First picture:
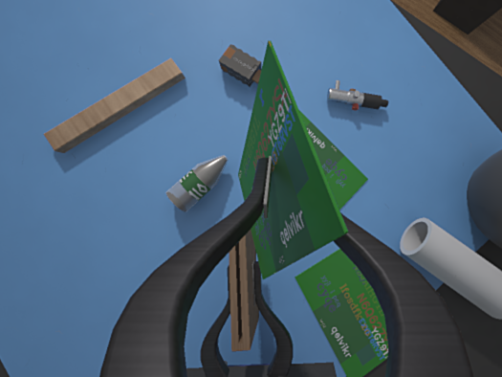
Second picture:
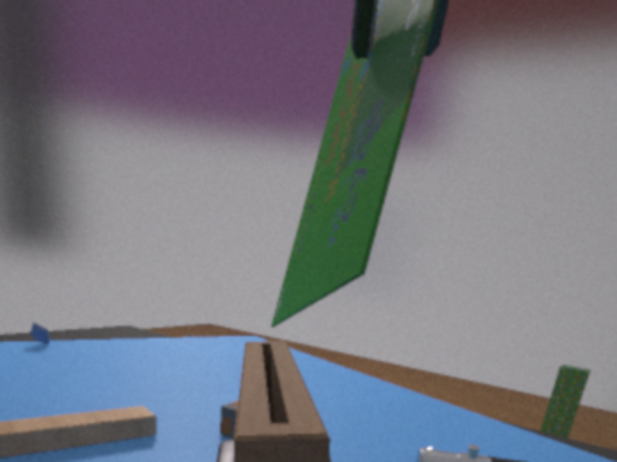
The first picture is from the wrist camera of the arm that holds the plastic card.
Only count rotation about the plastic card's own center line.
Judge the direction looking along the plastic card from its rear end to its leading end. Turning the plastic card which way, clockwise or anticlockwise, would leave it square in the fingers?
clockwise
